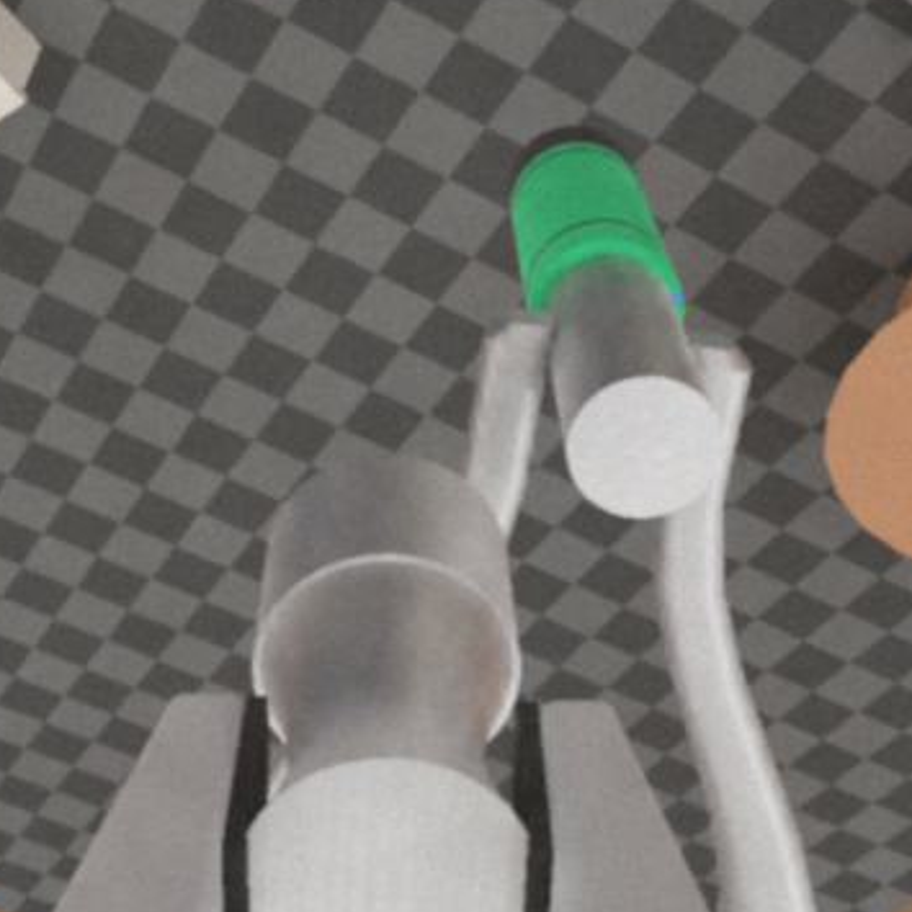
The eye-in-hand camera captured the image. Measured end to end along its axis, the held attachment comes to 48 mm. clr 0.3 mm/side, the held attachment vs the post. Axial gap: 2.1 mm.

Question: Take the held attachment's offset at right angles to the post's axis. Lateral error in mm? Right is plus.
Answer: -26 mm

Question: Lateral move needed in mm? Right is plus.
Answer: 26 mm

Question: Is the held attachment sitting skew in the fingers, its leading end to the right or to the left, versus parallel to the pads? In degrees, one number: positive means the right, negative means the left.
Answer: -1

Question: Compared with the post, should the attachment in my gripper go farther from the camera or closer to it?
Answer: It should go closer to the camera.

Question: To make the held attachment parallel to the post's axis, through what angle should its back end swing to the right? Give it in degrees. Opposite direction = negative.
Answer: -1

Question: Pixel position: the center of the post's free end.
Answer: [645, 448]

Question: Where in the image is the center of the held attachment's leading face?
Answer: [386, 560]

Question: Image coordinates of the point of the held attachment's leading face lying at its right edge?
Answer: [505, 545]

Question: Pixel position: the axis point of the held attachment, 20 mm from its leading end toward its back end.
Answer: [386, 673]

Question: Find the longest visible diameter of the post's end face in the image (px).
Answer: 157

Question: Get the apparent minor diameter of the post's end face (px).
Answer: 139

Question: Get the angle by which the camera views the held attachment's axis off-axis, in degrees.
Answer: 29

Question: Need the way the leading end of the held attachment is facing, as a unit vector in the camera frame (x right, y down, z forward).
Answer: [-0.02, -0.40, 0.91]

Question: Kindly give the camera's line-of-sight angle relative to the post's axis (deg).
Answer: 27

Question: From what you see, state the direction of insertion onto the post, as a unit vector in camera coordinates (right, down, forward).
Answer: [0.00, -0.40, 0.91]

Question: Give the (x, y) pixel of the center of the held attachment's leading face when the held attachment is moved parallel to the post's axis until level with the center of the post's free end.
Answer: [386, 549]

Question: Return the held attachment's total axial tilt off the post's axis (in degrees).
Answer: 1
